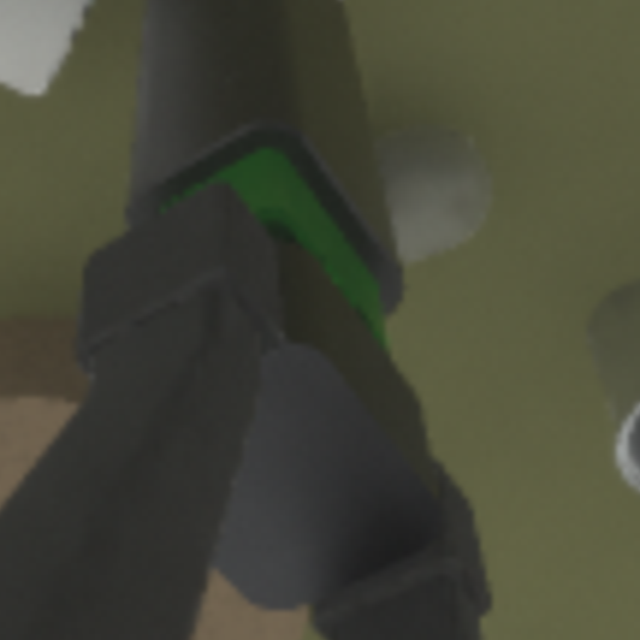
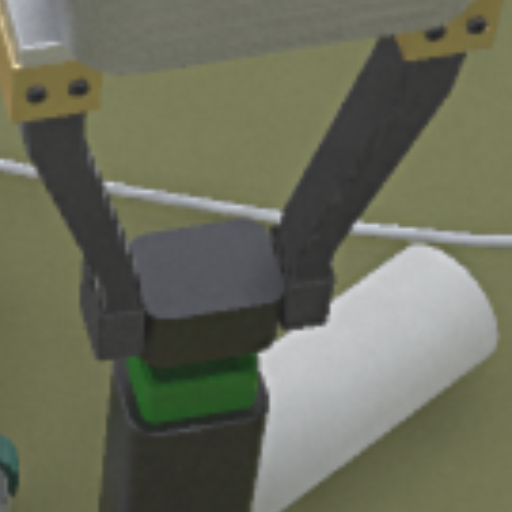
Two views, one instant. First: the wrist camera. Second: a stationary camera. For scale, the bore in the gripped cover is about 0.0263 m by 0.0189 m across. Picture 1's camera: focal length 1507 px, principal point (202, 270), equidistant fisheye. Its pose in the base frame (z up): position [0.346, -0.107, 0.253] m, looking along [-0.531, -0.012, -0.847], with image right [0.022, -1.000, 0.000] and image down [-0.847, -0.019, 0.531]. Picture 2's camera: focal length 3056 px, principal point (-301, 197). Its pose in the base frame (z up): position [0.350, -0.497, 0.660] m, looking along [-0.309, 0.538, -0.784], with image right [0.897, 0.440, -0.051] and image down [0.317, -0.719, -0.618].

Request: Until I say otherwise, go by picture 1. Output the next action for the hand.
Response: It's lined up and straight, so push it straight on.
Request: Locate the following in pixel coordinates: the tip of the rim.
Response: (272, 319)
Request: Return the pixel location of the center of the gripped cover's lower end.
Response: (276, 377)
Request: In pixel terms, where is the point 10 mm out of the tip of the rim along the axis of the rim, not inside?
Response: (275, 372)
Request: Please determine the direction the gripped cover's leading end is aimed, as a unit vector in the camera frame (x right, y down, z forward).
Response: [0.00, -0.53, 0.85]
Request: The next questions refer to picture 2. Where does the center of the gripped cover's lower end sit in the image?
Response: (199, 318)
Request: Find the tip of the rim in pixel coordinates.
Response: (195, 347)
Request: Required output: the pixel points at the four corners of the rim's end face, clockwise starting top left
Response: (127, 323), (241, 305), (263, 371), (148, 390)
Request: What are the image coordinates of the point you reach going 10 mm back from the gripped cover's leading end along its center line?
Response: (202, 290)
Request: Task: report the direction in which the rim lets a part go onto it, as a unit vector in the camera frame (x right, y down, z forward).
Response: [0.05, 0.62, 0.78]
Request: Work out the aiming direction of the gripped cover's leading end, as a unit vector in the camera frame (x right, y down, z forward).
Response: [0.05, 0.62, 0.78]
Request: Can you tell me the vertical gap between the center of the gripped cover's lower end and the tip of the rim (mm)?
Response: 11
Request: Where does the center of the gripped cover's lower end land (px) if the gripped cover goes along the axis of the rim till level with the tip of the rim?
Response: (195, 347)
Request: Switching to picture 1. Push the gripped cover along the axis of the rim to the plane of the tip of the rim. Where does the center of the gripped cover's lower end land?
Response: (272, 319)
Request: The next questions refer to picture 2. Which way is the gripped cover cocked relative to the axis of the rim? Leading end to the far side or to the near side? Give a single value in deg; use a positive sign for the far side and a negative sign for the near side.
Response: 0
